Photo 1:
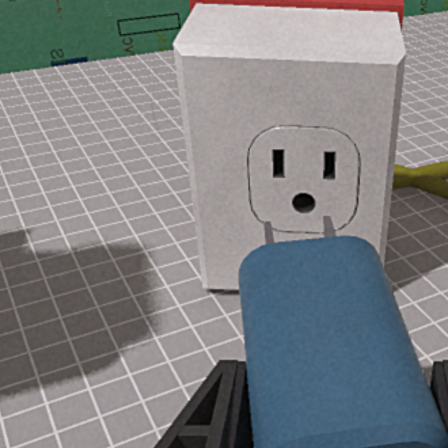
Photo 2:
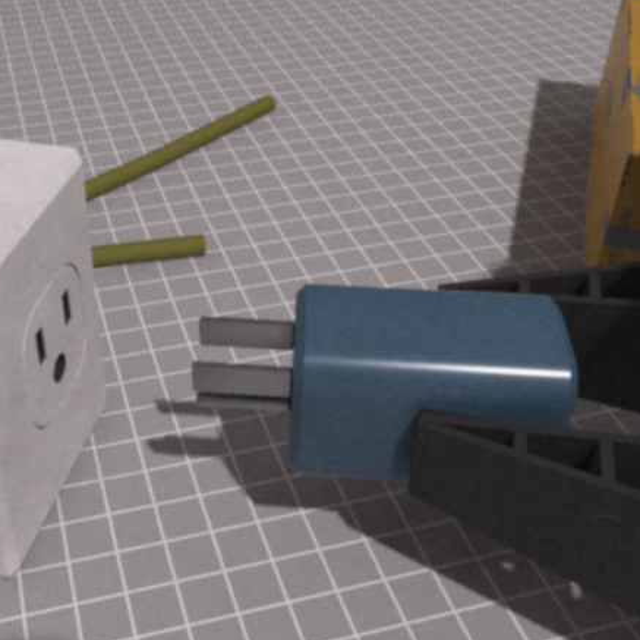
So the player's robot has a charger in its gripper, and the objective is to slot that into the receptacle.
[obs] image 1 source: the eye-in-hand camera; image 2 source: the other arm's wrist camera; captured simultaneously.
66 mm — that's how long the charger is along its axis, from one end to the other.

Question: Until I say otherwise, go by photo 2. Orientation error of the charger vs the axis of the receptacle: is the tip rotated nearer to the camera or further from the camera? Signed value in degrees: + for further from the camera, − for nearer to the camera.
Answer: -7.3
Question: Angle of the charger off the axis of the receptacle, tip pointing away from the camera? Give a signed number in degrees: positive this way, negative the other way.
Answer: -7.3
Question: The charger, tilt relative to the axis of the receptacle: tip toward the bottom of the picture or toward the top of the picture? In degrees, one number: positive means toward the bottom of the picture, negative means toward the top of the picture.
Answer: 6.9
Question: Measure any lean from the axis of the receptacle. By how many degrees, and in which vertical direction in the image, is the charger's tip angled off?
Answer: 6.9° down
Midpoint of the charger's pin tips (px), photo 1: [298, 249]
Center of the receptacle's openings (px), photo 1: [303, 183]
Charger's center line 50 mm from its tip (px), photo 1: [337, 424]
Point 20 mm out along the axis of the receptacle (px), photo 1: [300, 225]
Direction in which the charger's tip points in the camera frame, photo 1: [-0.17, -0.64, 0.75]
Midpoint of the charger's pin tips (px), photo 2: [196, 372]
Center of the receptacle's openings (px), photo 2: [56, 346]
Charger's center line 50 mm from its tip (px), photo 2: [460, 388]
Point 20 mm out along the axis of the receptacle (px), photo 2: [150, 363]
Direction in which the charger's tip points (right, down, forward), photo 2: [-0.99, -0.05, 0.11]
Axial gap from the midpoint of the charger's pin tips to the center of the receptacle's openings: 29 mm
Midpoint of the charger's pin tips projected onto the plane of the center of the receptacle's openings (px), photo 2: [56, 346]
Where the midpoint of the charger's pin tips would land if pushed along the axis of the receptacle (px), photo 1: [304, 183]
